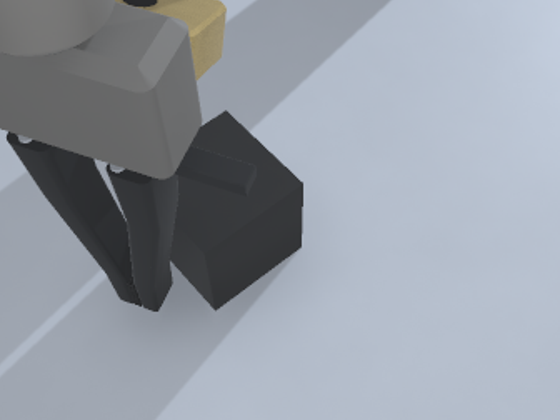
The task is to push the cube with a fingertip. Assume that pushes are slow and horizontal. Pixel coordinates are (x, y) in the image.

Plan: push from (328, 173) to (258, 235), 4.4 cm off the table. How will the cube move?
It slides, and turns clockwise by about 45° (seen from above).
